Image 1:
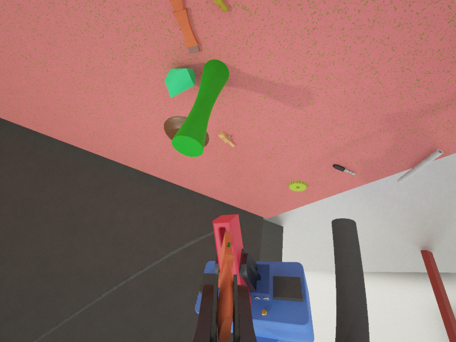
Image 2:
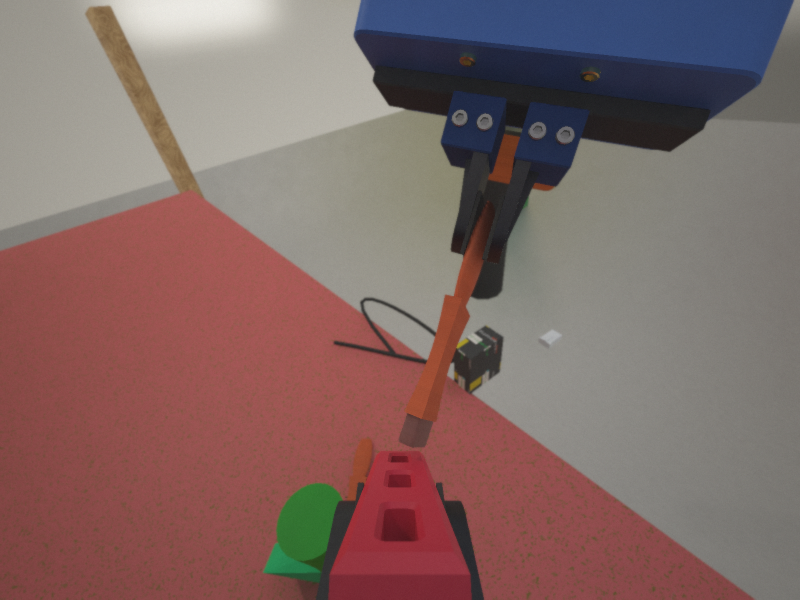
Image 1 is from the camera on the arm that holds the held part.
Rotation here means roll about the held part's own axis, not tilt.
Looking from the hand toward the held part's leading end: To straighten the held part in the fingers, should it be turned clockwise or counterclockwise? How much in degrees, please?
counterclockwise, 12 deg
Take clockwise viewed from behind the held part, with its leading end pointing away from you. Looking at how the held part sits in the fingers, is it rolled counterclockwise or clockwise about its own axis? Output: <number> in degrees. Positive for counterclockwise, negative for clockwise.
-12
